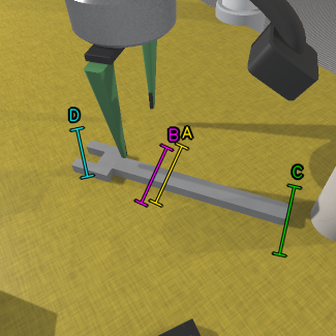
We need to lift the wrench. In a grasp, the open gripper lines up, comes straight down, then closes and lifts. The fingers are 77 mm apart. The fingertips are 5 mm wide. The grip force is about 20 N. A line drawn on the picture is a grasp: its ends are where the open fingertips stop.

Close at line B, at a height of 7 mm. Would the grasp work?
Yes.
